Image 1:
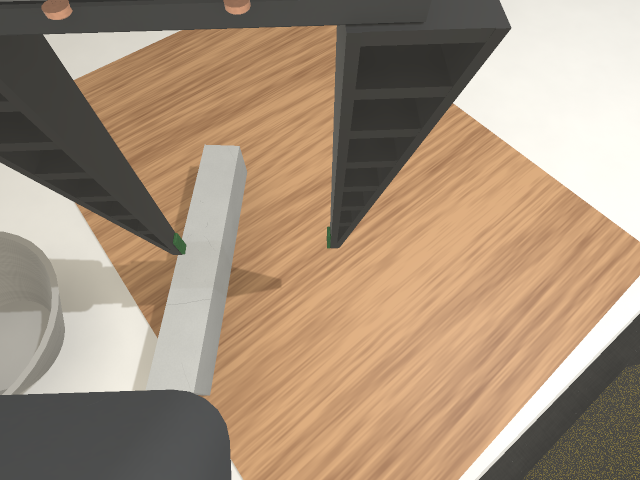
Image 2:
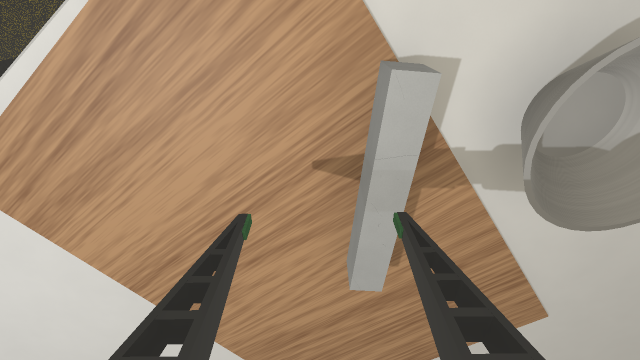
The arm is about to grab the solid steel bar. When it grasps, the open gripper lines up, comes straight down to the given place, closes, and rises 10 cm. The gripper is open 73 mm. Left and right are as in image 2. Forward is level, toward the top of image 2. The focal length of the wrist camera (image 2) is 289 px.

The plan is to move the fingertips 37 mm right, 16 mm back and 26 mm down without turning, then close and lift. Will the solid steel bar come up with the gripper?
No.

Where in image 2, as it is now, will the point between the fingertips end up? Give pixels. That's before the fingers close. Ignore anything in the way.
(382, 212)
